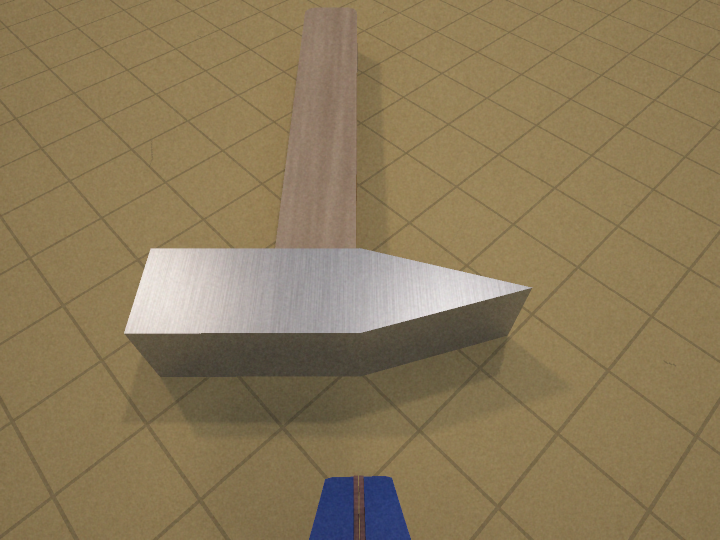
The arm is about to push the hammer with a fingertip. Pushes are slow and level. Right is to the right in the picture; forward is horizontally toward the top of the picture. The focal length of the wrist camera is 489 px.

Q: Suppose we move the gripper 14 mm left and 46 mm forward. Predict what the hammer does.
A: It slides along with almost no turn.
